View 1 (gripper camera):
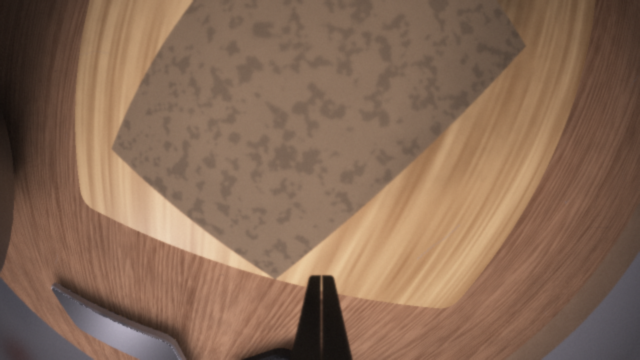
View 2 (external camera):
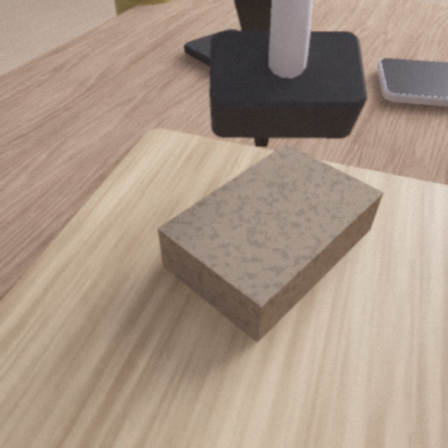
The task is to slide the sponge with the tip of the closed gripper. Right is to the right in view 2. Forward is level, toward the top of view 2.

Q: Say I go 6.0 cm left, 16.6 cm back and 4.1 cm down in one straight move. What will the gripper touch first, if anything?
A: The sponge
